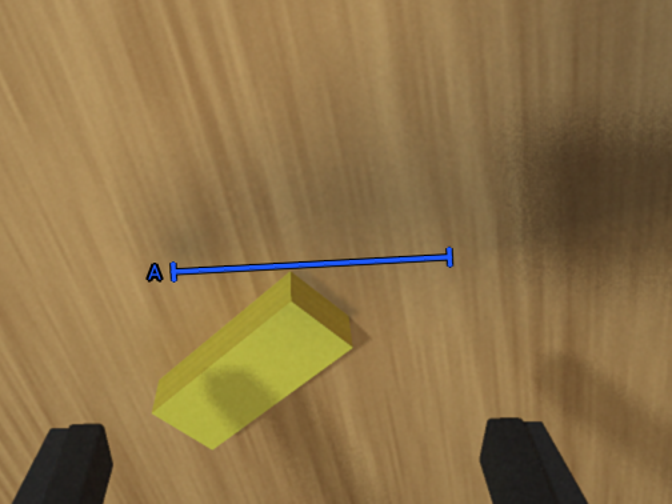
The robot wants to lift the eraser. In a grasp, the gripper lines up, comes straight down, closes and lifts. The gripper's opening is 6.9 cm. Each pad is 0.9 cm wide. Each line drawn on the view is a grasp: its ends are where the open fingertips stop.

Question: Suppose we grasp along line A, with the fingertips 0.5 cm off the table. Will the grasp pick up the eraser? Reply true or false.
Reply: false
